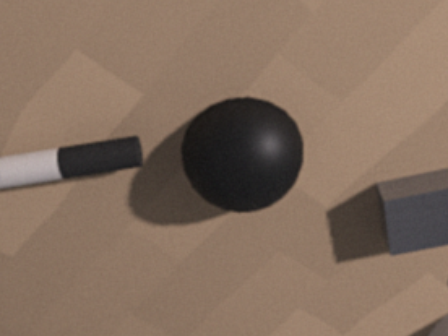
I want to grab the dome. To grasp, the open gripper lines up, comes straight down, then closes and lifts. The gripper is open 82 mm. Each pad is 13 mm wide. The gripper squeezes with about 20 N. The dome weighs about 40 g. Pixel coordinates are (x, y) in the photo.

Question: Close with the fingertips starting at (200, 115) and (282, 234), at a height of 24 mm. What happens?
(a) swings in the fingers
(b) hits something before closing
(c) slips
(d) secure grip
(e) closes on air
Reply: c
